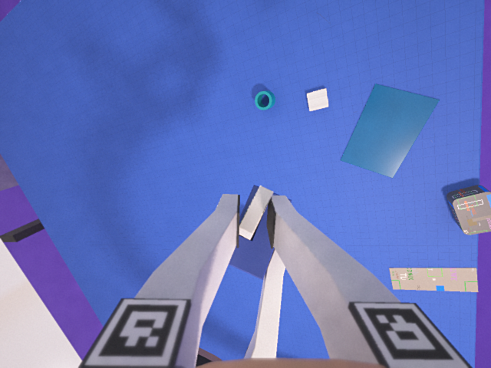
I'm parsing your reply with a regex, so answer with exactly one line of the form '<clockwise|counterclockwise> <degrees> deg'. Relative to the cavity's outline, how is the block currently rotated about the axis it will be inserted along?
clockwise 4.5 deg
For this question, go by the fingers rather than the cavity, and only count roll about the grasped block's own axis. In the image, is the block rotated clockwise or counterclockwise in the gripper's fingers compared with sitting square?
clockwise
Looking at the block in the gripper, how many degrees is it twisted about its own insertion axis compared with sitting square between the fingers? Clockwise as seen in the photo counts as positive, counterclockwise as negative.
26.5°
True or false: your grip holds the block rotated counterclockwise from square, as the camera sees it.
False
